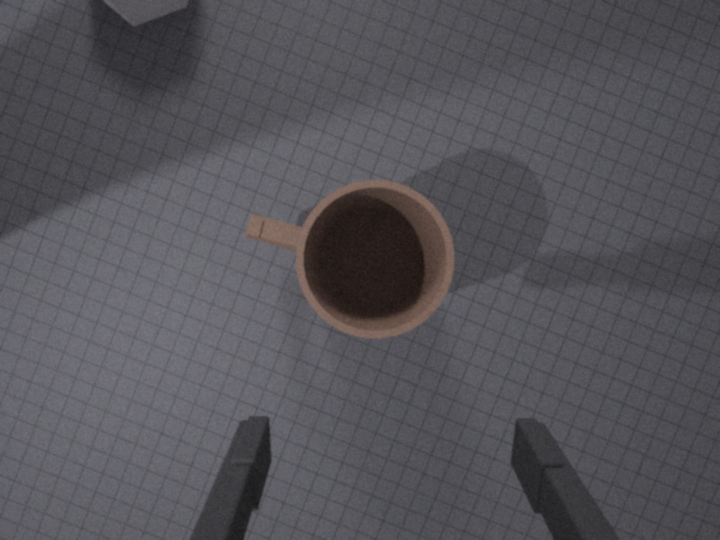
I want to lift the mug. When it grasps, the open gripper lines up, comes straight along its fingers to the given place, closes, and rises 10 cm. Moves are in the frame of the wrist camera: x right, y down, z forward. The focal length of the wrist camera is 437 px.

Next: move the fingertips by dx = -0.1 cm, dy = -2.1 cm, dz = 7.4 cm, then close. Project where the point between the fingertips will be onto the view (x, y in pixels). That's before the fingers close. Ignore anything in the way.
(377, 333)

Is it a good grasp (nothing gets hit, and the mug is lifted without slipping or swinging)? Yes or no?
No

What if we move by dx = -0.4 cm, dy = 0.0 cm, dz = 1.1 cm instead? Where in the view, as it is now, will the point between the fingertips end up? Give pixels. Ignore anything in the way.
(377, 426)

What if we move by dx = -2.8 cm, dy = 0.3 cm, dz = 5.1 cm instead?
(314, 398)

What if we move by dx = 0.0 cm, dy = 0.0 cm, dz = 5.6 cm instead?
(382, 388)

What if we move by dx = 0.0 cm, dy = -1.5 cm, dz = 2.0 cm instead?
(387, 372)
